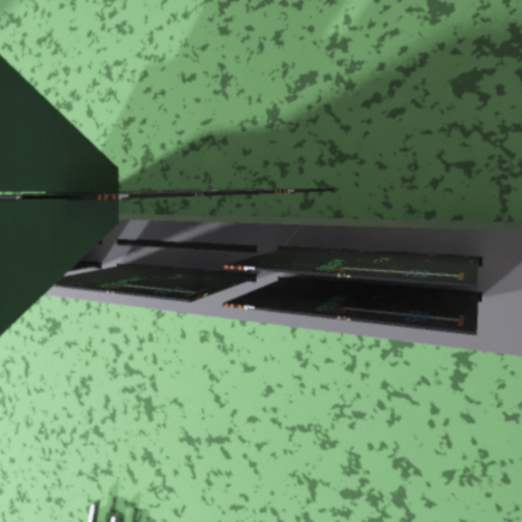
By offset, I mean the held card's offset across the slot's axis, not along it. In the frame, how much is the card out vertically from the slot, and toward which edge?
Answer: 16.4 mm, toward the top edge
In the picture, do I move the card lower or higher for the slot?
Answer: Move it lower in the picture.
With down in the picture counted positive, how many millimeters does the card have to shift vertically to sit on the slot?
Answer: 16.4 mm
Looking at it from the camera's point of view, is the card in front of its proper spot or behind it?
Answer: front
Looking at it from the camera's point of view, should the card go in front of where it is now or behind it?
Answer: behind
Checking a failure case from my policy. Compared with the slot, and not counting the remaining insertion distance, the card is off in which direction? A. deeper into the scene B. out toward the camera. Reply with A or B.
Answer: B
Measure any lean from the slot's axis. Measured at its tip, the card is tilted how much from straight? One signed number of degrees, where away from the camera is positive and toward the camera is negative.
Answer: -20°
